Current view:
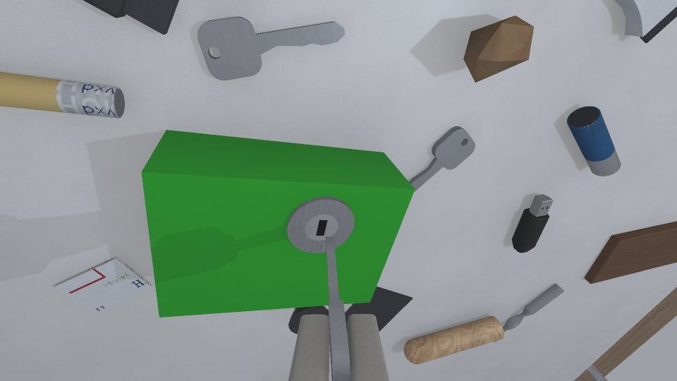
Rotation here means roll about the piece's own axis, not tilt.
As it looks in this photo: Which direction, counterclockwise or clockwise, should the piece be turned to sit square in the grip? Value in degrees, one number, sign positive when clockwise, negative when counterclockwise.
0
